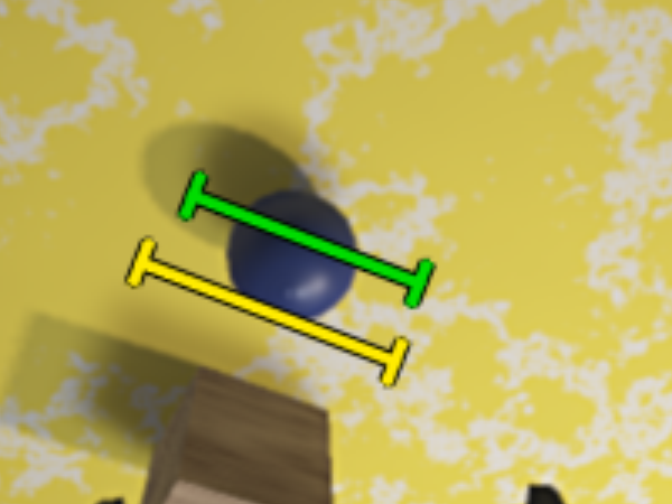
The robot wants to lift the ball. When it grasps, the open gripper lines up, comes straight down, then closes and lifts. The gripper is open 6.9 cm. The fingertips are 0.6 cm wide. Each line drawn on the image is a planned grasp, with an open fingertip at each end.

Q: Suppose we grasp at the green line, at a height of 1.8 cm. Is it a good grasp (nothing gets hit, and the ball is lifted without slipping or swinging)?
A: Yes
